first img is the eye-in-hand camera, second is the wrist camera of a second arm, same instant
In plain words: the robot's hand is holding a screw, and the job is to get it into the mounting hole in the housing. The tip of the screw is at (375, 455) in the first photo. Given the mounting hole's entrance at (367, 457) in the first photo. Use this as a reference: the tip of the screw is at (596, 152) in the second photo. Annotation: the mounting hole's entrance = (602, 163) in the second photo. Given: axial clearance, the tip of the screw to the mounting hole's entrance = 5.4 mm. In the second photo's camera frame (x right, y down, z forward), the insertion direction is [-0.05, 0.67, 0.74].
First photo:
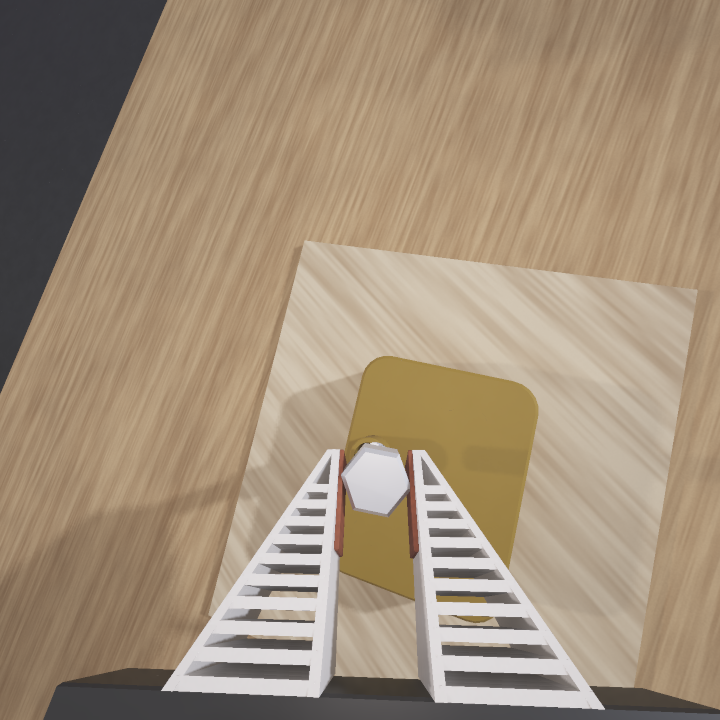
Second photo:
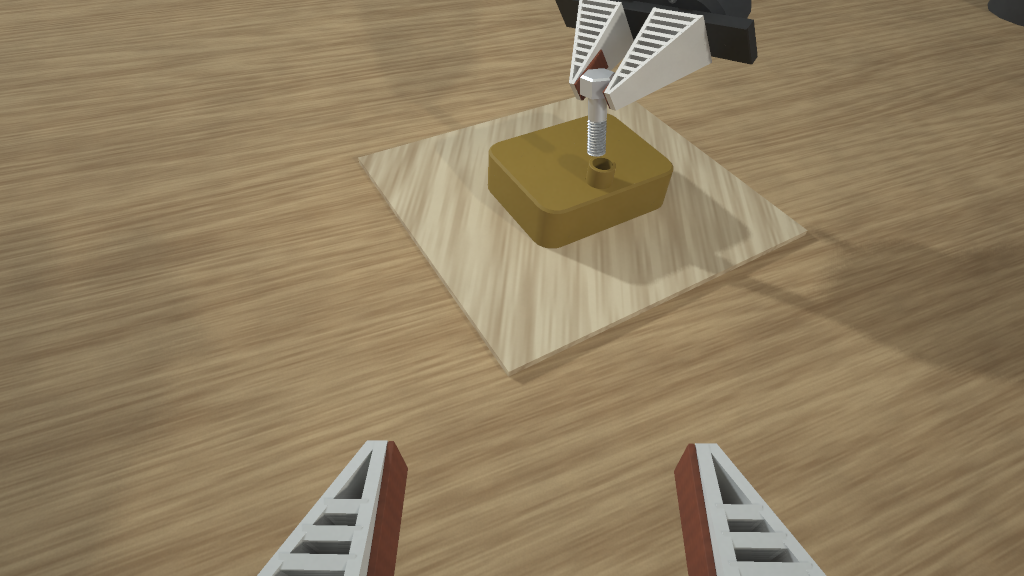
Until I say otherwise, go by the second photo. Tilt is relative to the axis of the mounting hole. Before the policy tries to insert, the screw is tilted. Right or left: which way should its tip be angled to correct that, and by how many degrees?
Left, 8.6 degrees
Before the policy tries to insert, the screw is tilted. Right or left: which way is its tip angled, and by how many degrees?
Right, 8.6 degrees
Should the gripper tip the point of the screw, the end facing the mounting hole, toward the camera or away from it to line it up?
Away from it
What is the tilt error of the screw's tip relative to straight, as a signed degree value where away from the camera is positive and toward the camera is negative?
-6.9°
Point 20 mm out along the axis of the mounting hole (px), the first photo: (354, 465)
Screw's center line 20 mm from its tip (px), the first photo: (376, 465)
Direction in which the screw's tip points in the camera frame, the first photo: [0.05, 0.12, 0.99]
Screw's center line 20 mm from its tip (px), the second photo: (597, 117)
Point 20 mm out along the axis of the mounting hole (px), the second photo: (609, 131)
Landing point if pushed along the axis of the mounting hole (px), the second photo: (594, 161)
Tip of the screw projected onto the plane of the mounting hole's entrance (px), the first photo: (378, 453)
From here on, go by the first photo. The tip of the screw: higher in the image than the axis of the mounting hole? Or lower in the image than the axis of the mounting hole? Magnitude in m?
Higher, 0.0014 m
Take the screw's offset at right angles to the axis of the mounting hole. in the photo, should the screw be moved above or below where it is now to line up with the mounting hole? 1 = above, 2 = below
2
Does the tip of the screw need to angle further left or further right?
Further right
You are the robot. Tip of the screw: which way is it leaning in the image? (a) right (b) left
b
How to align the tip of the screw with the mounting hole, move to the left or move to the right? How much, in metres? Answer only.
Left, 0.0043 m
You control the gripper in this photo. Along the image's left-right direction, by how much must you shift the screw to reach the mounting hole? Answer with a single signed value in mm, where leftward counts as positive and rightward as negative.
+4.3 mm
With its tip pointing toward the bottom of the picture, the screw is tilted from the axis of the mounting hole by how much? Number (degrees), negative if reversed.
-1.1
